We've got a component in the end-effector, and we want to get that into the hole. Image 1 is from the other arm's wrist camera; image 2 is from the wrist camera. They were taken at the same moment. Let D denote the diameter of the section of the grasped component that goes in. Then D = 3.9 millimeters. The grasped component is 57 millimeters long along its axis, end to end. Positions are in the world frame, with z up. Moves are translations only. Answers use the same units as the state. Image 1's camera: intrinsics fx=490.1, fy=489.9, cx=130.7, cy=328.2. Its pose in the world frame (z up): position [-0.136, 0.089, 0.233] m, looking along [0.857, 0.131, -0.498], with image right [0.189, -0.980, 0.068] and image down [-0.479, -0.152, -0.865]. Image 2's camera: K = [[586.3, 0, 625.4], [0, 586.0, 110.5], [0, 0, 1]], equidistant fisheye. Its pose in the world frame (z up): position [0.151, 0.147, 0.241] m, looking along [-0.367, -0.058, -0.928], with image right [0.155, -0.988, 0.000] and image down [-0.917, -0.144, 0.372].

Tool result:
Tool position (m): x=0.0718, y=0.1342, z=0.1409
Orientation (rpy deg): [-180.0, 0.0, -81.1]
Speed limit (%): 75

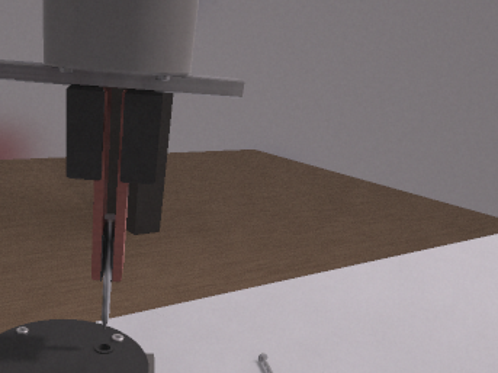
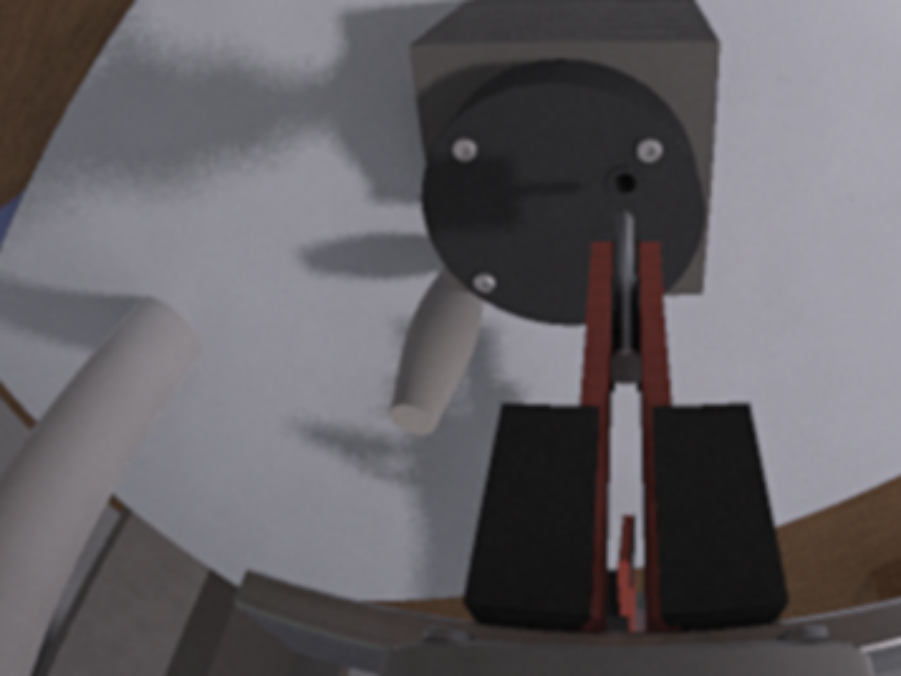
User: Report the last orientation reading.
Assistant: [-180.0, 0.0, -81.1]
